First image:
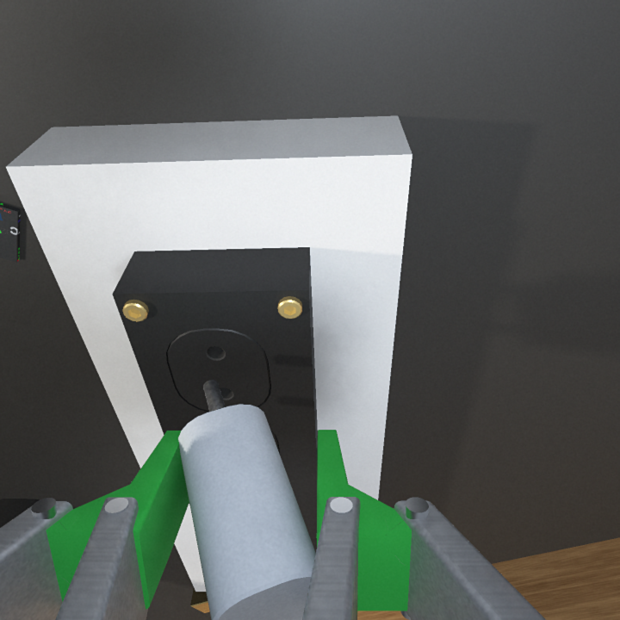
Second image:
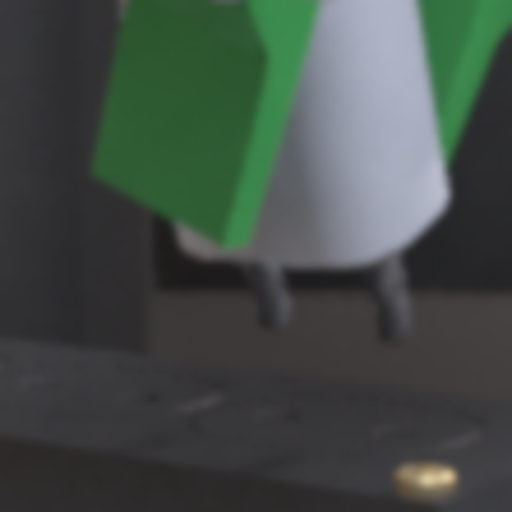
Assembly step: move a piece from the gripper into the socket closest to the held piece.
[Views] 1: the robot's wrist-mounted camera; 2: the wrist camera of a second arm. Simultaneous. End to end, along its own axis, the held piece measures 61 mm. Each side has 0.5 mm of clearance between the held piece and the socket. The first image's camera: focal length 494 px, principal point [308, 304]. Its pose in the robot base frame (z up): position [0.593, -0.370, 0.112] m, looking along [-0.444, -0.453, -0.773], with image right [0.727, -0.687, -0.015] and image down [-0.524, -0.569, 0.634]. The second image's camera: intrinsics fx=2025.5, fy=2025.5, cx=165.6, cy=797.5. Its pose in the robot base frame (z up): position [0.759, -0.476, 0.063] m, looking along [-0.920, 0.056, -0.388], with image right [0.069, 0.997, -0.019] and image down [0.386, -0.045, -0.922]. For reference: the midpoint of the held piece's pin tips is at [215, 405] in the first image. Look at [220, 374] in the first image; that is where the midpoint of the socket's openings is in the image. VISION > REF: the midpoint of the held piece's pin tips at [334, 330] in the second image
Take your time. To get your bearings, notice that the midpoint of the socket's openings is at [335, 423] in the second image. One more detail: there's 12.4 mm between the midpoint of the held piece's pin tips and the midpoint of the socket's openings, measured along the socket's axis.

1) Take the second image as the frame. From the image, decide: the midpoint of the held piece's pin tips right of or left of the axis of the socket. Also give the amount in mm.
0 mm
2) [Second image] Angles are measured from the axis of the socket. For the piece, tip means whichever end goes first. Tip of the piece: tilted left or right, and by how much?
Right by 11°
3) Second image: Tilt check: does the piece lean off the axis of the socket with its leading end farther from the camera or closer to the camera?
farther
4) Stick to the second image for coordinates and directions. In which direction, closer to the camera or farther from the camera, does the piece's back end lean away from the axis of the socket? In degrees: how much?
closer, 18°
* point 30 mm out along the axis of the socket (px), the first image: [203, 456]
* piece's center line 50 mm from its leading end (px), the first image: [260, 567]
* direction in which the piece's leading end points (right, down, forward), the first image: [-0.34, -0.59, 0.73]
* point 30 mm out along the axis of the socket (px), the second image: [338, 192]
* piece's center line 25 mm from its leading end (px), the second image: [297, 151]
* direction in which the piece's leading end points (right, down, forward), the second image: [0.24, 0.75, 0.62]
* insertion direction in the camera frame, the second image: [0.02, 0.92, 0.39]
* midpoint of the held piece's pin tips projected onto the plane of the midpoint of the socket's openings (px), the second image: [333, 424]
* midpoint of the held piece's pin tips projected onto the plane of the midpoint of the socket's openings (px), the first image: [221, 374]
